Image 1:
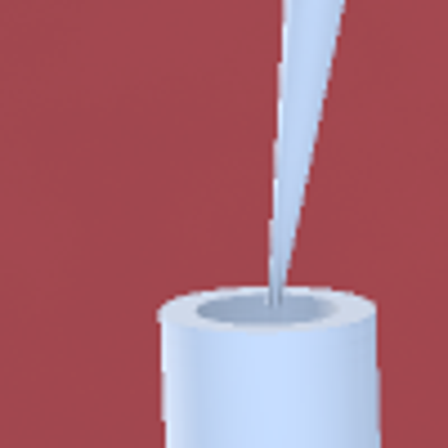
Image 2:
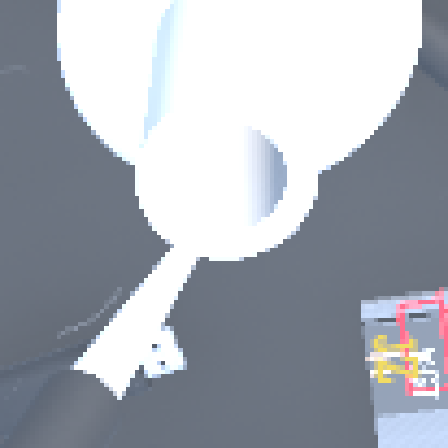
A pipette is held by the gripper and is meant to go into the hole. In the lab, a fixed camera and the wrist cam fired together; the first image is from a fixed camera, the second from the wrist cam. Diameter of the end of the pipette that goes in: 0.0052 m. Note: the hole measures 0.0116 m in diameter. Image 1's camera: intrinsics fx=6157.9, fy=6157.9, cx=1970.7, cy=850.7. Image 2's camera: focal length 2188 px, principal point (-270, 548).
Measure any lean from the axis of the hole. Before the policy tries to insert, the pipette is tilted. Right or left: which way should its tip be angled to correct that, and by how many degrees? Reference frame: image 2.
Left, 19 degrees
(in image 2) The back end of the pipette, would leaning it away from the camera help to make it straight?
No
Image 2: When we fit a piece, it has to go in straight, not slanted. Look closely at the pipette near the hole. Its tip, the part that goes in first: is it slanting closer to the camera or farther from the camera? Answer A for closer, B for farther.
A
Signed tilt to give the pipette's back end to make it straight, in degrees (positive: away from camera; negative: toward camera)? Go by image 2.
-10°
